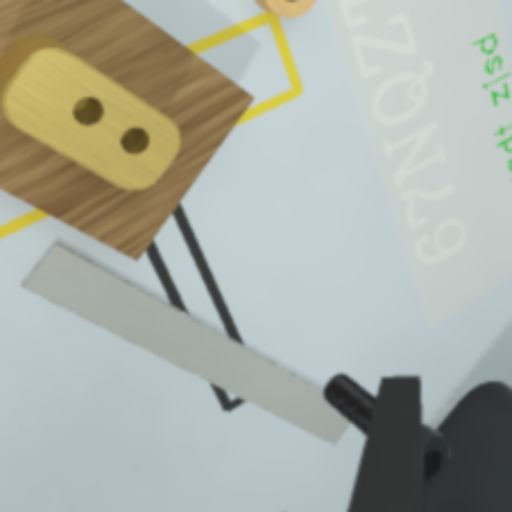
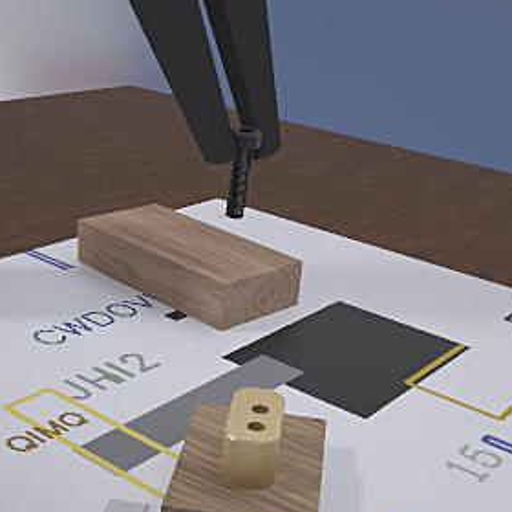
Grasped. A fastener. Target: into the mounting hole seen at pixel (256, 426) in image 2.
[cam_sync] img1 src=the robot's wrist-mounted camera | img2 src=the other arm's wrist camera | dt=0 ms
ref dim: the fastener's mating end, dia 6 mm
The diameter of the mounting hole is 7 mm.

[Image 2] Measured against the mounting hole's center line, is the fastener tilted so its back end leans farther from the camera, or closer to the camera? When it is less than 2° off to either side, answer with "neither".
Closer
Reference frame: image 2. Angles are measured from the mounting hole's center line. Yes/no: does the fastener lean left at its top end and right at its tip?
no
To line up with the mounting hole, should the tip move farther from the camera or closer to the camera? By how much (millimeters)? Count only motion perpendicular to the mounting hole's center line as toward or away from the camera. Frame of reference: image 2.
Farther, 22 mm
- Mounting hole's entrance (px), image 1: (135, 140)
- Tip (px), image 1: (336, 388)
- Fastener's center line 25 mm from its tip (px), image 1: (422, 459)
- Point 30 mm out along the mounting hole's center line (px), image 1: (173, 176)
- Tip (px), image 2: (234, 215)
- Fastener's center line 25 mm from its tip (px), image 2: (245, 136)
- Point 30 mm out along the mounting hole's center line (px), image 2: (263, 354)
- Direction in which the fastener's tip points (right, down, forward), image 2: [-0.13, 0.87, 0.48]
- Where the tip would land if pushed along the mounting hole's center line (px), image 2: (216, 454)
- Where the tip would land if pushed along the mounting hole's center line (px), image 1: (180, 223)
